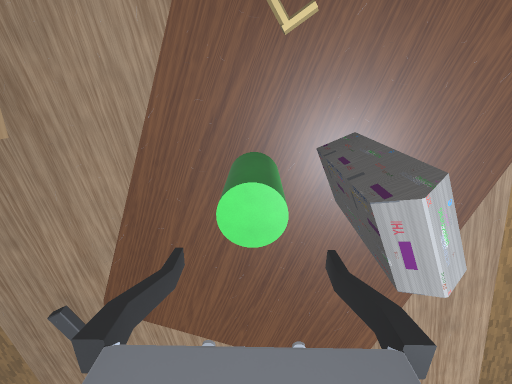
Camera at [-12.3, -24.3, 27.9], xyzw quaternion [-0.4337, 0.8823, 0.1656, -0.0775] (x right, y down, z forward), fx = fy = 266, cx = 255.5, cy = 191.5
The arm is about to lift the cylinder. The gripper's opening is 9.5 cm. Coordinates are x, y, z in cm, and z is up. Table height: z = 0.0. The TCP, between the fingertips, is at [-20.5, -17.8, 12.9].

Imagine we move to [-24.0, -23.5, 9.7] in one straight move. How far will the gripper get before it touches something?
About 2.4 cm

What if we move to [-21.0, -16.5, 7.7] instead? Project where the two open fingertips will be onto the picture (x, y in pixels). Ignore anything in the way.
[193, 232] and [302, 234]

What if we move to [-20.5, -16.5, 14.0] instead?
[165, 276] and [313, 279]

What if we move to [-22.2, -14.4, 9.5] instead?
[178, 267] and [292, 269]

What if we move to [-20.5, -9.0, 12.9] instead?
[97, 317] and [225, 319]

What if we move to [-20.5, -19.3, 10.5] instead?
[207, 227] and [335, 229]

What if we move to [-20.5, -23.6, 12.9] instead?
[252, 208] and [405, 211]

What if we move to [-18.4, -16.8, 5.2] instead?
[182, 198] and [285, 200]

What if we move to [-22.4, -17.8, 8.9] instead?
[212, 243] and [327, 245]
